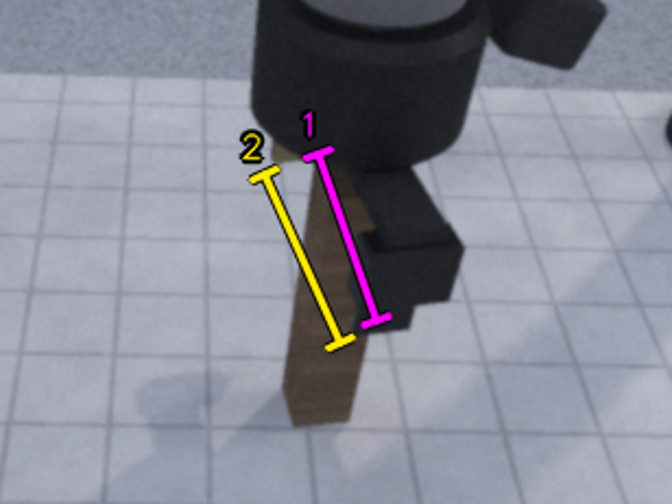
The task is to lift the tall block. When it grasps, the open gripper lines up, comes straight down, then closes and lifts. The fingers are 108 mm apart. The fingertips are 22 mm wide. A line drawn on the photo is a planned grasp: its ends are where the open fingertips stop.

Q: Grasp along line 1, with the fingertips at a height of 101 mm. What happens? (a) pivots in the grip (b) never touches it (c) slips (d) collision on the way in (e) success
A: e
